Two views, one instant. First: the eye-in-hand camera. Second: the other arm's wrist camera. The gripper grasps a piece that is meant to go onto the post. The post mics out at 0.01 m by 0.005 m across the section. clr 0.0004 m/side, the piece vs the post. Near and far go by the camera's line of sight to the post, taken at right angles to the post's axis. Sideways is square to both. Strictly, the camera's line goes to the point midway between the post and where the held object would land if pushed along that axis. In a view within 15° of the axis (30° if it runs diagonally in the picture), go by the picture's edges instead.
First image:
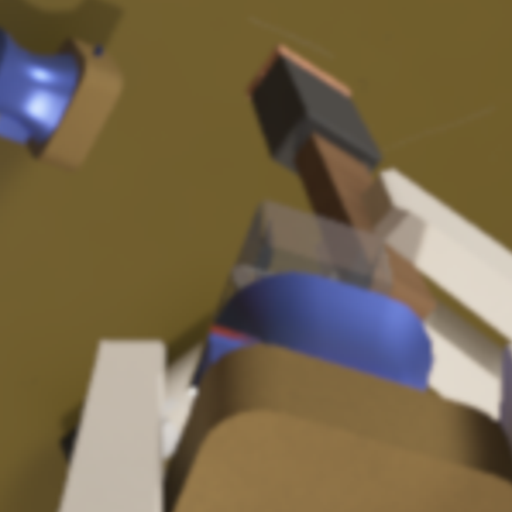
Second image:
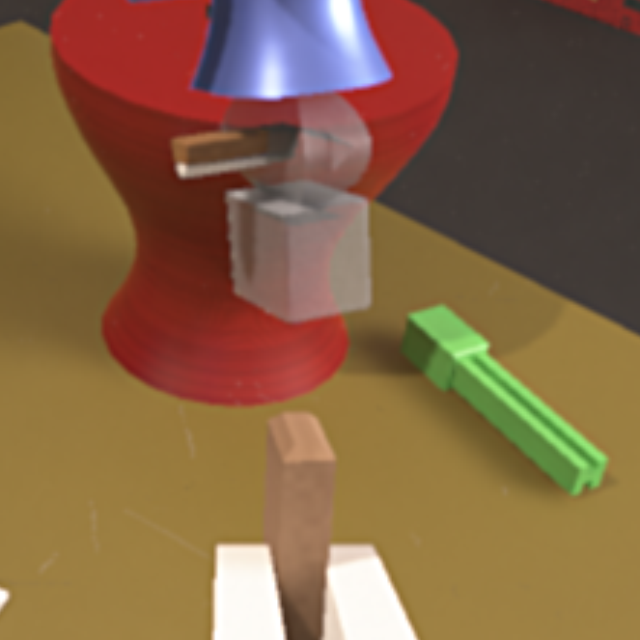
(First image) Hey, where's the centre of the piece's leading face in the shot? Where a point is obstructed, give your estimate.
(307, 253)
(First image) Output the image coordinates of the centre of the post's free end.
(393, 306)
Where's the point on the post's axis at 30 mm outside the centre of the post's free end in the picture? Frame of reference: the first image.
(452, 436)
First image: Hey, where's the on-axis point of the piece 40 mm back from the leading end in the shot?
(331, 461)
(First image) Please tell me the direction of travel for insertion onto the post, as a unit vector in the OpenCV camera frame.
[-0.07, -0.39, 0.92]
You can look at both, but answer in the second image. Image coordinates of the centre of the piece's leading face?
(300, 300)
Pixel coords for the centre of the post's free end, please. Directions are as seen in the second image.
(301, 427)
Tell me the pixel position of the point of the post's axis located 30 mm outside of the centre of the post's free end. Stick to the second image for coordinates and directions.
(317, 114)
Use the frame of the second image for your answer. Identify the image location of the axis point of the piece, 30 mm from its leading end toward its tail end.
(283, 3)
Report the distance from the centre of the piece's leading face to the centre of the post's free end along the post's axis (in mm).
7.8 mm
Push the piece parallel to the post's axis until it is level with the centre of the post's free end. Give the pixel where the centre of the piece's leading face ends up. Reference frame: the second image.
(297, 369)
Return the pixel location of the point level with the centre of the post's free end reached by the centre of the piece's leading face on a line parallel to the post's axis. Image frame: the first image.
(297, 225)
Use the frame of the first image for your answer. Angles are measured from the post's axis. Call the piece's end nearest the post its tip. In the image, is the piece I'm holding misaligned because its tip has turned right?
Yes
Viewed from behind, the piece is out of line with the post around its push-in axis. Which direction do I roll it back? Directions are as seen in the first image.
Clockwise
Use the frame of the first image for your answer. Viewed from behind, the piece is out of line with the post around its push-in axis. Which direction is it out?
Counterclockwise
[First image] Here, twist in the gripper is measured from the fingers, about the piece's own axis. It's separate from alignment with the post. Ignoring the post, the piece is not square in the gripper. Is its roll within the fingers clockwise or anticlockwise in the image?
Clockwise
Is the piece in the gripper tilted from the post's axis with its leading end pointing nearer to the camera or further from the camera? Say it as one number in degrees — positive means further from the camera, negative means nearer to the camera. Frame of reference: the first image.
-1
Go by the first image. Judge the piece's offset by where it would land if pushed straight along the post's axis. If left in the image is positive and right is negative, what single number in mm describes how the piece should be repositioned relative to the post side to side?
-6.9 mm
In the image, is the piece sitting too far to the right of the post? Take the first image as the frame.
No
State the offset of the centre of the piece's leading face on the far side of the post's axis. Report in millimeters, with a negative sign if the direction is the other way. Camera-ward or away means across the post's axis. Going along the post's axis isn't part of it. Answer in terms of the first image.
-14.6
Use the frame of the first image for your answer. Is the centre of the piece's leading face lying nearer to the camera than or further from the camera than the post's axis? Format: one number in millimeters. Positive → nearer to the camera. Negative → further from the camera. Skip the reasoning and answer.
+14.6
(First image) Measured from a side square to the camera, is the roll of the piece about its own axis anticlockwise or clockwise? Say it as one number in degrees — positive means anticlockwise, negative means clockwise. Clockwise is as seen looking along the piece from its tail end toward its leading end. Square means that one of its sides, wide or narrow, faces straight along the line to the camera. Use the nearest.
-26
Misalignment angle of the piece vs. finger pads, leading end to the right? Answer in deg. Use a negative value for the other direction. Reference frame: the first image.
+1
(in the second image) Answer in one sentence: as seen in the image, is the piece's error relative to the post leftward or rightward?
Its error is leftward.
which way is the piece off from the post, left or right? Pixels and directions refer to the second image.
left
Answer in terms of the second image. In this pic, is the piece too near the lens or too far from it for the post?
Too far
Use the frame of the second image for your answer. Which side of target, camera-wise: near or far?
Far.
